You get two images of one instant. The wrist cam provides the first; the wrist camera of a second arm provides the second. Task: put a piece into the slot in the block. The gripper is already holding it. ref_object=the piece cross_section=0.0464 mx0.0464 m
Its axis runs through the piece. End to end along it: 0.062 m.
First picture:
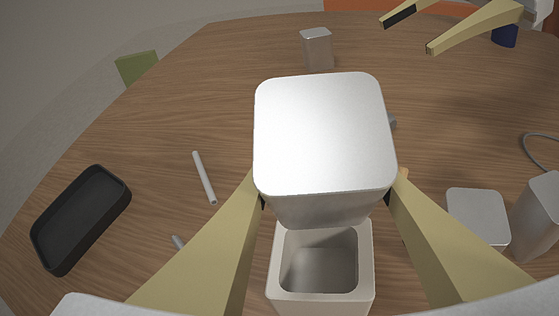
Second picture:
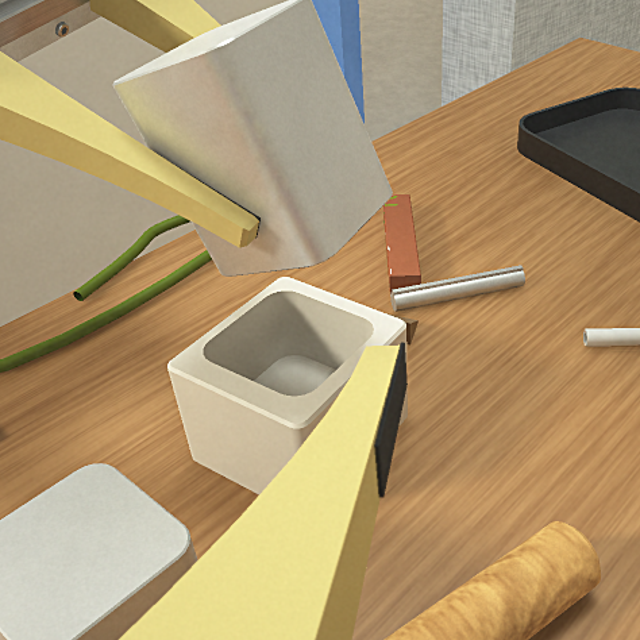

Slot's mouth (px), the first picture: (319, 257)
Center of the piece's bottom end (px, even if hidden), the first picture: (321, 185)
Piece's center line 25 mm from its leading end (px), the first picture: (321, 167)
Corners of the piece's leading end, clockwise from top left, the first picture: (278, 149), (358, 143), (368, 223), (279, 229)
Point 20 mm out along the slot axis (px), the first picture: (317, 242)
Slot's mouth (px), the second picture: (289, 339)
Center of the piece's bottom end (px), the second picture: (308, 233)
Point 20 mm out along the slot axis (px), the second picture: (283, 294)
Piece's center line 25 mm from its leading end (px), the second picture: (271, 160)
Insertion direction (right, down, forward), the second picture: [0.00, 0.77, 0.64]
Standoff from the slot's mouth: 52 mm
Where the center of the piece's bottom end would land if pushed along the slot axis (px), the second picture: (321, 359)
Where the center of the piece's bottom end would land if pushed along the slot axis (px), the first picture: (325, 235)

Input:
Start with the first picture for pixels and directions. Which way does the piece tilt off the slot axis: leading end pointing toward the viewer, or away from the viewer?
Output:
Away

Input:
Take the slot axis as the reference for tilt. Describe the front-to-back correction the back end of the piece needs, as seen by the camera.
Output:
Leaning away from the camera

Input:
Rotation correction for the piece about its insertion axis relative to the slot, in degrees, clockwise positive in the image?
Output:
+5

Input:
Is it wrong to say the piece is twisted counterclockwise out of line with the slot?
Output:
No

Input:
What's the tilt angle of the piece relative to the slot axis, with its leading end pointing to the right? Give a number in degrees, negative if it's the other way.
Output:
-1

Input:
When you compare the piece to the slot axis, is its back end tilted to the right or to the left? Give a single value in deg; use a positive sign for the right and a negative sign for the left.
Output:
1

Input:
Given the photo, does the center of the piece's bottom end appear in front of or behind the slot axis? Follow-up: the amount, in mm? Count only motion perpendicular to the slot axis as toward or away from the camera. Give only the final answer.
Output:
16 mm behind

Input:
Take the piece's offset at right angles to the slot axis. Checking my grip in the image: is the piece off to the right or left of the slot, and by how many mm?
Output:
Right, 5 mm

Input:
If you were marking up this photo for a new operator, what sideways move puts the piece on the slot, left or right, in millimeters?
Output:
Left, 5 mm

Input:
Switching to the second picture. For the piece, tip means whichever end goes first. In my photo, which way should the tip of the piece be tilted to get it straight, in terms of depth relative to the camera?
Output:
Away from the camera

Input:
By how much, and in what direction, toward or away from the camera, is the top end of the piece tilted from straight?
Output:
12° away from the camera
